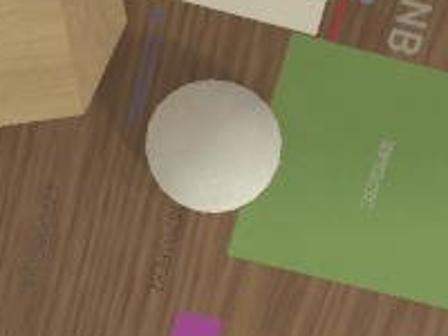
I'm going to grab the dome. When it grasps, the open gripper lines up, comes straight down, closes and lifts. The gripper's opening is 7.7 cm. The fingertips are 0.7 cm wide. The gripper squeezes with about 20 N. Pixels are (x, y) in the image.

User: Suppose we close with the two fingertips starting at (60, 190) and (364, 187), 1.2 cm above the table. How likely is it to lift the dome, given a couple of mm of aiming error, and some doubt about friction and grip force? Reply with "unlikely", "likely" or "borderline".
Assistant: unlikely
